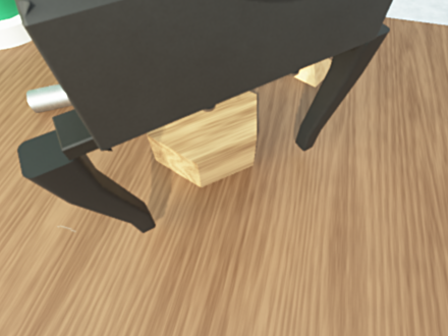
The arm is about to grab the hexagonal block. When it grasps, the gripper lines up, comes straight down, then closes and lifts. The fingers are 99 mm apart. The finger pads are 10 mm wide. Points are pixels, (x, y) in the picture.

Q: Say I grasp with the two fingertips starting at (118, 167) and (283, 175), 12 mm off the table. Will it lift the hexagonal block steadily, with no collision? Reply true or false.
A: false
